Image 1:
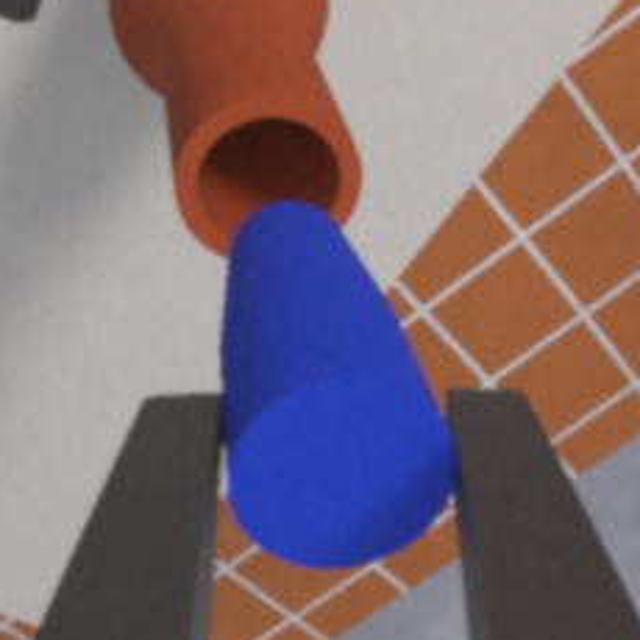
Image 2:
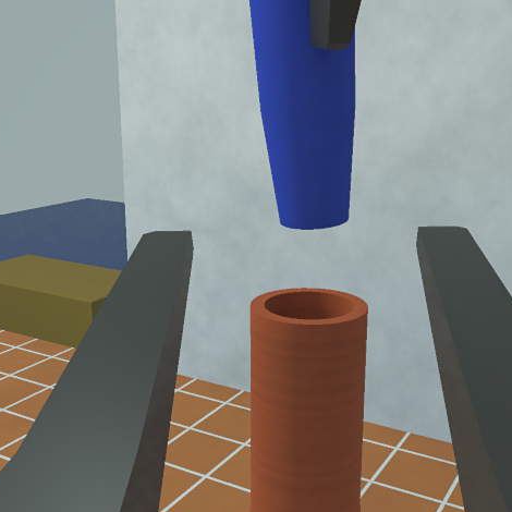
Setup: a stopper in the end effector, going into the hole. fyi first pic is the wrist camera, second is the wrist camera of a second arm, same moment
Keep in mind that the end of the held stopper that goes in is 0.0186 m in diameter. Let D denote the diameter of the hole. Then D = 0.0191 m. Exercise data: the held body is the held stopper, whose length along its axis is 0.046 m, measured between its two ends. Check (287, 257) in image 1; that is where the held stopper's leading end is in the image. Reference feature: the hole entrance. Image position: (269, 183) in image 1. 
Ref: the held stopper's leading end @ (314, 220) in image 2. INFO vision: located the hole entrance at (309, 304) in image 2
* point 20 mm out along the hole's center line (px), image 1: (289, 259)
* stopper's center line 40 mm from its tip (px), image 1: (334, 443)
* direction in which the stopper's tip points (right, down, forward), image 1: [-0.12, -0.55, 0.83]
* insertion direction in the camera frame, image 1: [-0.15, -0.62, 0.77]
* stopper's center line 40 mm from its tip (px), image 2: (302, 13)
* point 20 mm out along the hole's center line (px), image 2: (310, 211)
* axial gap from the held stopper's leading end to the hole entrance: 18.1 mm
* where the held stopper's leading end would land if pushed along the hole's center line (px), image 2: (312, 304)
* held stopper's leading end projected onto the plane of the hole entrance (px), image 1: (269, 189)

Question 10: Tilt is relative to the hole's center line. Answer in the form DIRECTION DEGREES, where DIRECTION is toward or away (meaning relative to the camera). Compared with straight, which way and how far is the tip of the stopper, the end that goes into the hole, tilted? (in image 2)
away 4

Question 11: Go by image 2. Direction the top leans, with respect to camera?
Toward the camera.

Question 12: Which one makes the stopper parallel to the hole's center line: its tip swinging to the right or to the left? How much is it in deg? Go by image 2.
left, 4 degrees

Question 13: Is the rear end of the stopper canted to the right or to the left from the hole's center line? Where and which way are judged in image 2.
left

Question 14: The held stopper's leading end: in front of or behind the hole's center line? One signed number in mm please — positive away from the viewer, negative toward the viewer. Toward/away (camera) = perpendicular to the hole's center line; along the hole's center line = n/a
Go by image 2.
0.4

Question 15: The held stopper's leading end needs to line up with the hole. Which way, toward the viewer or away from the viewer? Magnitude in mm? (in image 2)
toward, 0.4 mm

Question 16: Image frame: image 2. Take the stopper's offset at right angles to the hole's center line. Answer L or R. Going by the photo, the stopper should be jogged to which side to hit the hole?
L

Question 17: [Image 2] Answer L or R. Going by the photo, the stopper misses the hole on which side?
R

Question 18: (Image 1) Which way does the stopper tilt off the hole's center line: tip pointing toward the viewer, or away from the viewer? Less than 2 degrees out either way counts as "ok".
away
